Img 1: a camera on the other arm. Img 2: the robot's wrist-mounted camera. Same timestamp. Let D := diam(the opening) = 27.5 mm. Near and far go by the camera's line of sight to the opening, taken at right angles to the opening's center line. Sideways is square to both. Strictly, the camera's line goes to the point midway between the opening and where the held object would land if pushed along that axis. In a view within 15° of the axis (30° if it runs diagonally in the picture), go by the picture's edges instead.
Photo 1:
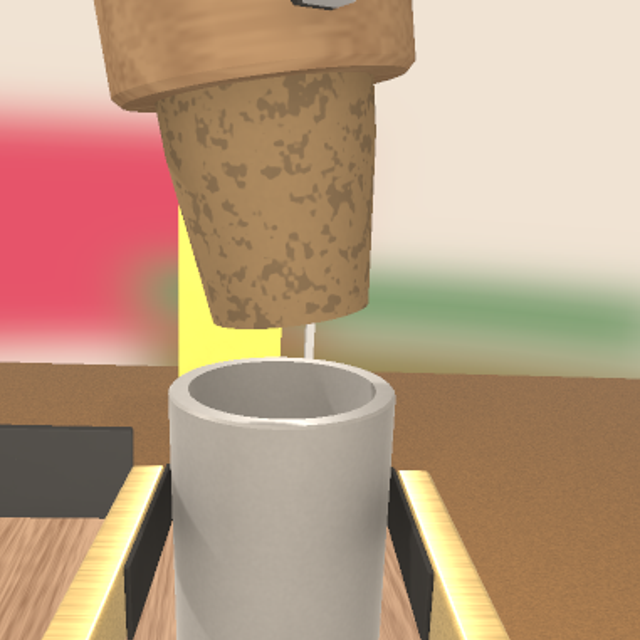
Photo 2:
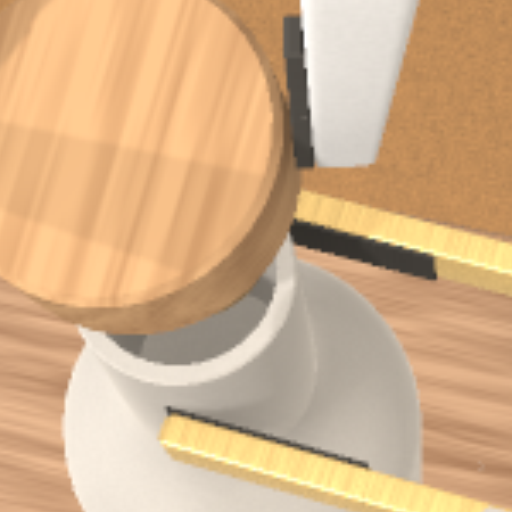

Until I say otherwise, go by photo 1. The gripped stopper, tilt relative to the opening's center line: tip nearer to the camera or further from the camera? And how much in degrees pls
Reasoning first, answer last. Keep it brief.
If it were straight, the gripped stopper would be seen about 78° from end-on
It's seen about 79° from end-on
Its back end leans 79 - 78 = 1° further from the camera, so its tip points nearer to the camera
Answer: Nearer, 1°

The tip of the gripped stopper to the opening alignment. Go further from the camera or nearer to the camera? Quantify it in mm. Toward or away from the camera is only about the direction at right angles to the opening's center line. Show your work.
Photo 1: tip at [290, 310], opening at [282, 386]
Photo 2: tip at [191, 241], opening at [181, 273]
Let g be the gap along the axis, d the offset away from photo 1's camera, and s the offset to the right in photo 1
s ≈ 1.0 mm
In photo 1 it looks 10.5 mm out along the axis: 0.95 g + 0.31 d = 10.5
In photo 2 it looks 3.0 mm across the axis (right is positive): -0.77 d + 0.64 s = 3.0
Solving: g = 12.1 mm, d = -3.1 mm
Answer: Further, 3.1 mm

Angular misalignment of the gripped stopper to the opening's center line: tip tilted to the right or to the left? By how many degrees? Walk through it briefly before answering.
Tip at [290, 310]
30 mm back along its center line: [262, 77]
If it were straight, that would be at [295, 74]
The difference has a component of 32.8 px to the left
At about 7.96 px/mm, that's 32.8 / 7.96 = 4.1 mm
Its back end leans asin(4.1 / 30) = 8° that way, so its tip points to the right
Answer: Right, 8°
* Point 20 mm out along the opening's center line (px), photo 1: [284, 249]
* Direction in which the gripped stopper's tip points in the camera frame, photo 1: [0.12, 0.95, 0.29]
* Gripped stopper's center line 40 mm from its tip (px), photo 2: [116, 145]
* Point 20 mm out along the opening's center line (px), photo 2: [158, 217]
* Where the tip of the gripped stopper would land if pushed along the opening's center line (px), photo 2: [203, 273]
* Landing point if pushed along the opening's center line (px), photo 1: [288, 393]

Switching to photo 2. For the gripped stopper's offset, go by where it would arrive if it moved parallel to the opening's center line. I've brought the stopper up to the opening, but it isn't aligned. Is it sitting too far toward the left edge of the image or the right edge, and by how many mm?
The right edge, 3.0 mm

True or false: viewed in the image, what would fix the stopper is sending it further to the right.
False
